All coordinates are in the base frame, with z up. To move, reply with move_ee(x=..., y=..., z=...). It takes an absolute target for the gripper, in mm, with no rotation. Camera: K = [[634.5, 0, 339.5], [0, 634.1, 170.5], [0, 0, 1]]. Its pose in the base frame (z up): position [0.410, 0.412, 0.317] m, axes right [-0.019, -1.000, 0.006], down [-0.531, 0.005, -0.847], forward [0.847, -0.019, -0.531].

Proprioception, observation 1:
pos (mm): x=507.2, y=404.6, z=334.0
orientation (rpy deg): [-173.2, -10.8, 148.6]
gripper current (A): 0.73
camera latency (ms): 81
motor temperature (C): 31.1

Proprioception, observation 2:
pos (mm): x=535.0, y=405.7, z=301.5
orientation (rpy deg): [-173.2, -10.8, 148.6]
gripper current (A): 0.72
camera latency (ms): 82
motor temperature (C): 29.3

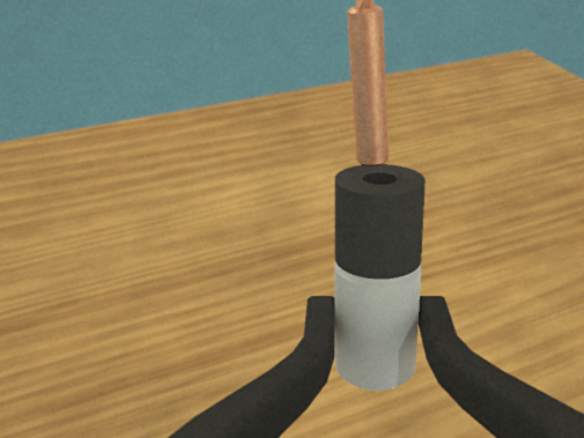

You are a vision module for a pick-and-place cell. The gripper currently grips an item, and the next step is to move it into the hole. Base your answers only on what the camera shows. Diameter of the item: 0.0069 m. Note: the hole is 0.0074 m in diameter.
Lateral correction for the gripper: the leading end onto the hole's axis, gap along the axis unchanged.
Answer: move_ee(x=534.1, y=404.2, z=301.7)
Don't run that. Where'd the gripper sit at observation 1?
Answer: x=507.2, y=404.6, z=334.0
